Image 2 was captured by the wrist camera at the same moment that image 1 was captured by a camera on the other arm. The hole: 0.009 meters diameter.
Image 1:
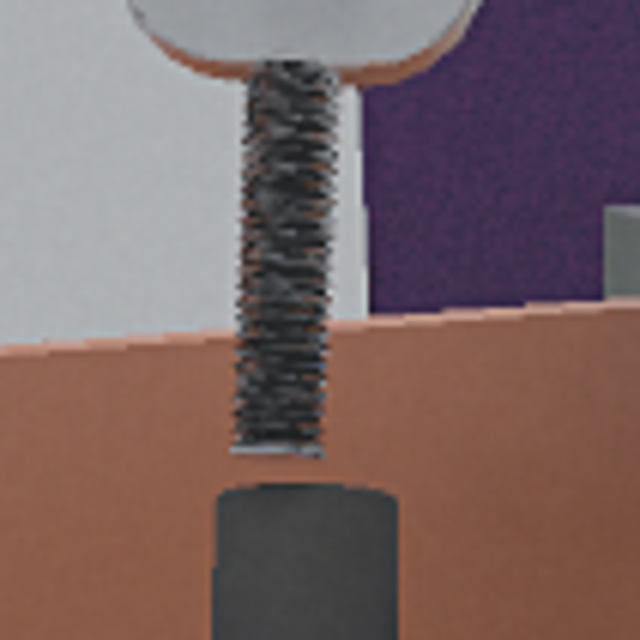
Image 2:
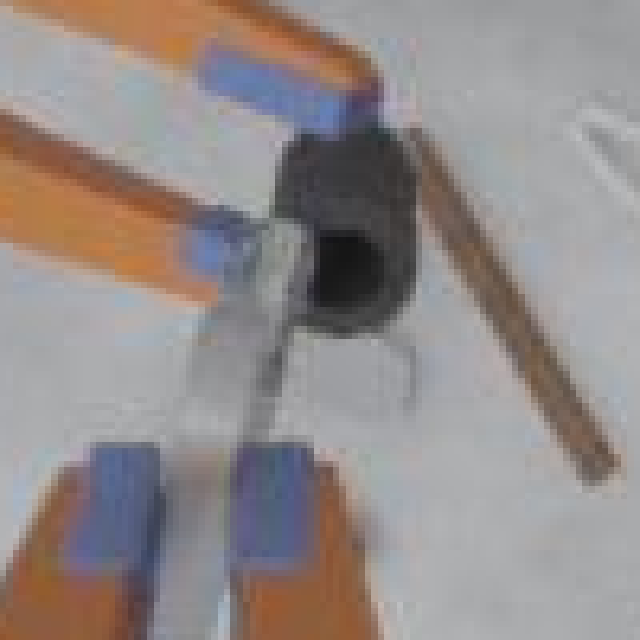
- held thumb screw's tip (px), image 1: (277, 457)
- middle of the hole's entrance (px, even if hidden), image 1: (306, 497)
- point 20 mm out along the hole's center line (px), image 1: (307, 263)
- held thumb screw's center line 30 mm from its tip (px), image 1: (293, 83)
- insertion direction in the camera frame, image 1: [0.00, 1.00, -0.04]
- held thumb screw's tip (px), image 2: (275, 251)
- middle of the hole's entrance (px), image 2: (340, 270)
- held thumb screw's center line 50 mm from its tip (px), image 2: (191, 541)
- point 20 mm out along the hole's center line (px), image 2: (333, 363)
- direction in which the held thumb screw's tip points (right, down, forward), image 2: [0.10, -0.54, 0.83]
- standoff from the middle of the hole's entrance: 2.1 mm
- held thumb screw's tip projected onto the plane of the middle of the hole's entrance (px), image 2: (276, 242)
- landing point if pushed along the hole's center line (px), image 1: (277, 484)

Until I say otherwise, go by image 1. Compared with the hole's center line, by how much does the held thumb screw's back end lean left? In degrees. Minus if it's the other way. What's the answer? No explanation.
-2

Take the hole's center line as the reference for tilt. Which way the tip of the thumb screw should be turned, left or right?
It should be turned to the right.

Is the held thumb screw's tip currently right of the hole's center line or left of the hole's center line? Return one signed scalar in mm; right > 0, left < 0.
-2.4

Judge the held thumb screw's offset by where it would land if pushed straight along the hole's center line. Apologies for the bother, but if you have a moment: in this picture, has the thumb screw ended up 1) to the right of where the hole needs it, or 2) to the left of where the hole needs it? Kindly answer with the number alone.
2

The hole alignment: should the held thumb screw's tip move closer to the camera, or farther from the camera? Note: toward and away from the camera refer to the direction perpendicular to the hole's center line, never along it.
farther

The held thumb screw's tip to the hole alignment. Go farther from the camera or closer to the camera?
farther

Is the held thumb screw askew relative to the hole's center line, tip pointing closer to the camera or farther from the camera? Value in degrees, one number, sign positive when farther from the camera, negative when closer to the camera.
+4

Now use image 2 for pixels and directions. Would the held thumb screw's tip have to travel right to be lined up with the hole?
yes

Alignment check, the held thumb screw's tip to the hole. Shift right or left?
right
